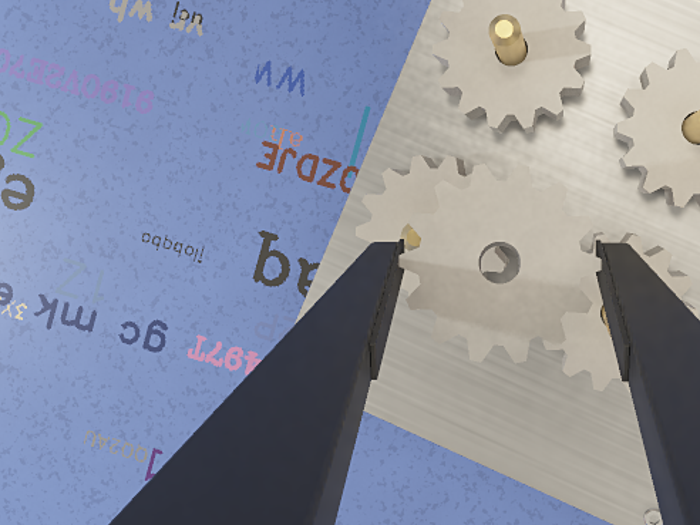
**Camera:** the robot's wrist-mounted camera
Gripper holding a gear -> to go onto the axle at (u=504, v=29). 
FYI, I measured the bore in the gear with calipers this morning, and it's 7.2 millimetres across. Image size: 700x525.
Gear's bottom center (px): (499, 265)
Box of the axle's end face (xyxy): [495, 20, 513, 37]
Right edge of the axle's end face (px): (513, 28)
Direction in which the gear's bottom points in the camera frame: [0.02, 0.08, 1.00]

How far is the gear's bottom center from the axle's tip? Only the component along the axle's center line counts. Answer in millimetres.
Unclear from nearly end-on: roughly 0 to 17 mm. A side view would settle it.
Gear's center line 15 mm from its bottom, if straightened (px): (493, 271)
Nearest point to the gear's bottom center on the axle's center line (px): (503, 25)
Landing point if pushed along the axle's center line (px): (500, 263)

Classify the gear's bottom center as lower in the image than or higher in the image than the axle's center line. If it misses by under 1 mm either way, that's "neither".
Lower

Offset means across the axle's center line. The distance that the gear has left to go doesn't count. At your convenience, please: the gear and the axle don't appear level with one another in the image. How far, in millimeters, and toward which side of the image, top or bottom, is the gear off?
Toward the bottom, 44.7 mm

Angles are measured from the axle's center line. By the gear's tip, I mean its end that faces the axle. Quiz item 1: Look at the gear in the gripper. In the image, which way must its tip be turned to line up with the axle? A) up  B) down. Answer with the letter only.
A

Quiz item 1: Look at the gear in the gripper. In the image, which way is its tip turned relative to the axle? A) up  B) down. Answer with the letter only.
B

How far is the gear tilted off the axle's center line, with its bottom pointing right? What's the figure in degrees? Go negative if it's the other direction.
-3.8

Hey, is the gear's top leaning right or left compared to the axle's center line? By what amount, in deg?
Right, 3.8 degrees
